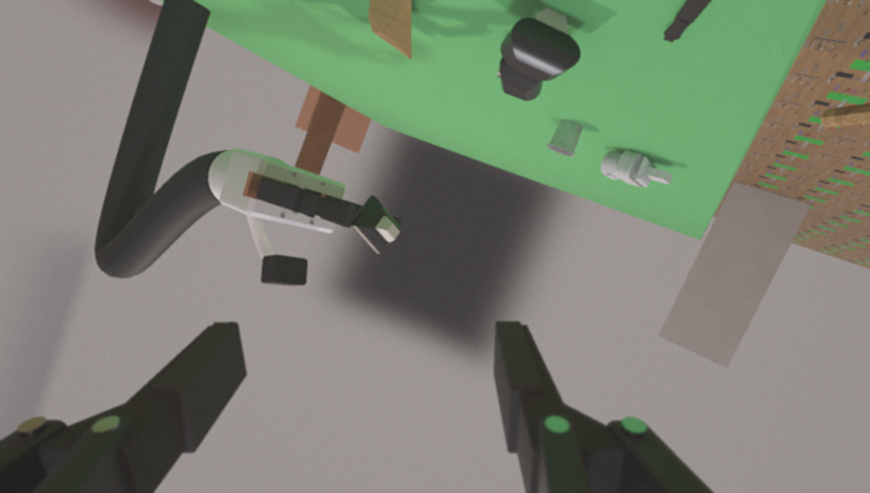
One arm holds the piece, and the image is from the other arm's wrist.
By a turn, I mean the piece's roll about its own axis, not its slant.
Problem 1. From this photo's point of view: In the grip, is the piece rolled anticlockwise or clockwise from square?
Clockwise
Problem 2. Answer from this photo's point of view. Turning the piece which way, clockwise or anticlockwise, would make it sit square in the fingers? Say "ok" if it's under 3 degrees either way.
Anticlockwise
